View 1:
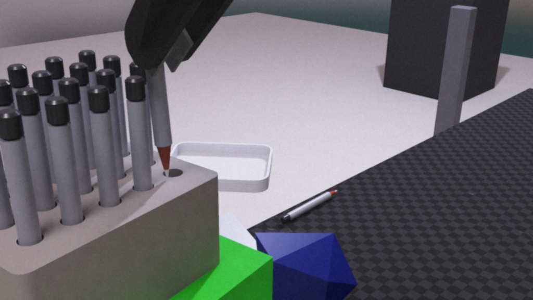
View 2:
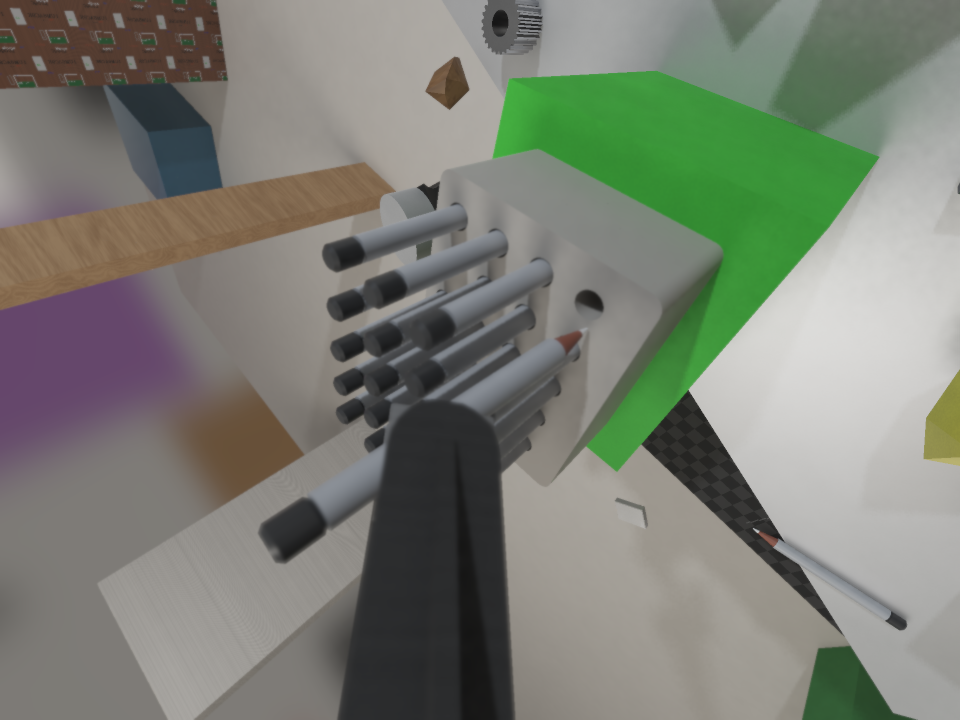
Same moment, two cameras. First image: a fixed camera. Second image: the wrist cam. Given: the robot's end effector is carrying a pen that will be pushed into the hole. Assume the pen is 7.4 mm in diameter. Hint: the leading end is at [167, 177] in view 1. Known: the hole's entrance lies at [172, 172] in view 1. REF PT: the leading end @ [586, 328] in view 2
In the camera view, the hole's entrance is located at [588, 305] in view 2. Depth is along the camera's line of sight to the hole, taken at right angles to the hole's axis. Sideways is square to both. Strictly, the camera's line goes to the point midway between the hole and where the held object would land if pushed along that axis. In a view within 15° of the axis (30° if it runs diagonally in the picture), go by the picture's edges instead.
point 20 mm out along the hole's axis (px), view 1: [170, 129]
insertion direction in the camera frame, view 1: [-0.01, 0.92, 0.39]
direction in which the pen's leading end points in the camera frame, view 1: [0.03, 0.92, 0.38]
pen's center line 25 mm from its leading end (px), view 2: [528, 369]
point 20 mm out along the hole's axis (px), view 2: [545, 334]
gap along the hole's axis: 1.1 mm
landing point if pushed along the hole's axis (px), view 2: [589, 327]
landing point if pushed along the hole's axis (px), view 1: [167, 179]
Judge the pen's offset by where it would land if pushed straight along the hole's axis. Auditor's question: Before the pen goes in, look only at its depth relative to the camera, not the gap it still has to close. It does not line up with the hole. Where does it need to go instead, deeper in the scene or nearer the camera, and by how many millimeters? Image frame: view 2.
Nearer the camera, 4.4 mm
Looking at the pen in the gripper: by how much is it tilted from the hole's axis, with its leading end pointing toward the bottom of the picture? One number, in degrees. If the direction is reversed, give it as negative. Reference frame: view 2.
+1.6
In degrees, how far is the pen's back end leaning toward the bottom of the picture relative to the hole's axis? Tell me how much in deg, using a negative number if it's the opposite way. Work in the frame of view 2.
-1.6
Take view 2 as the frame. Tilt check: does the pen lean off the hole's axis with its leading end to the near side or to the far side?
near side
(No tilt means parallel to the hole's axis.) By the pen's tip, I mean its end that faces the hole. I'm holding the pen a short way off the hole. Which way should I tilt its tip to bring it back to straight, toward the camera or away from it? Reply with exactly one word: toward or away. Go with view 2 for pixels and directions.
away
